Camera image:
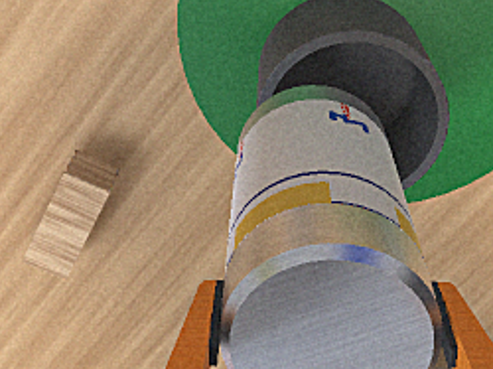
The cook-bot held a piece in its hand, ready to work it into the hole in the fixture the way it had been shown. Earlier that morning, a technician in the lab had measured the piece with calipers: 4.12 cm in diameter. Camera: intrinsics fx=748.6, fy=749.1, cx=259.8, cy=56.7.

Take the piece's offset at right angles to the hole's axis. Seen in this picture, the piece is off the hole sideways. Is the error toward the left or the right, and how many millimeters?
Toward the left, 12.4 mm
